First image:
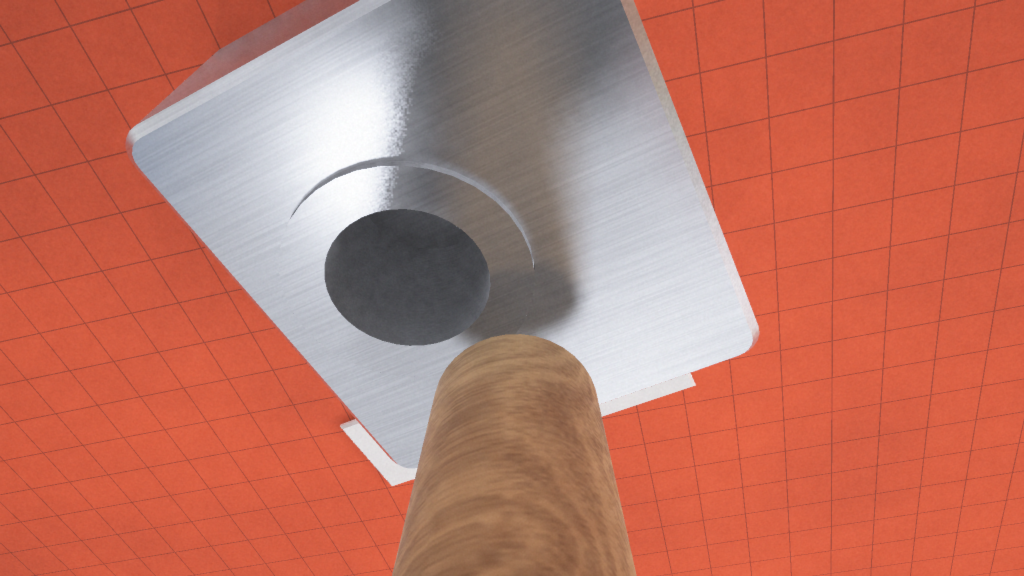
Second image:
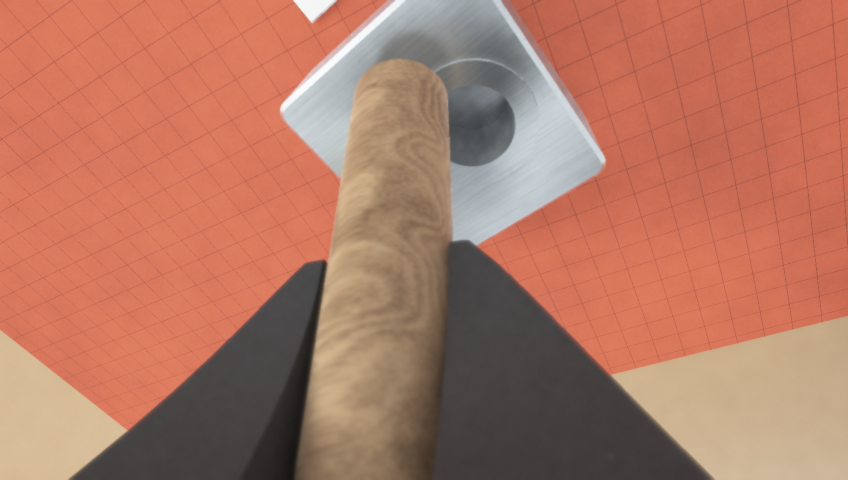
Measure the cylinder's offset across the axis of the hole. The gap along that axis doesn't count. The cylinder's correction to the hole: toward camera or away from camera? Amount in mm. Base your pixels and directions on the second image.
Away from camera, 7.6 mm.
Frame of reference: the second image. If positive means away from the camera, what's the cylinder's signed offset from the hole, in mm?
-7.6 mm
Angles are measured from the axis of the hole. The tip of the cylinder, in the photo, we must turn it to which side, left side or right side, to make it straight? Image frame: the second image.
right
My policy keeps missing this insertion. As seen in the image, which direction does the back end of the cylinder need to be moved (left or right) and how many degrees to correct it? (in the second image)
Left, 6 degrees
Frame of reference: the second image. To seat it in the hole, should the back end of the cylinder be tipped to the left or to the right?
left
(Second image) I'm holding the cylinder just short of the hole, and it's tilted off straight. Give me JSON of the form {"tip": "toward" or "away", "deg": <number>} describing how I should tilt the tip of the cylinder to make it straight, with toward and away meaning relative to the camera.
{"tip": "away", "deg": 15}
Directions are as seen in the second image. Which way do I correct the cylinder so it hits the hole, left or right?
right
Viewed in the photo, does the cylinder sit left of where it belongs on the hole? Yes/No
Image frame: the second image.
Yes
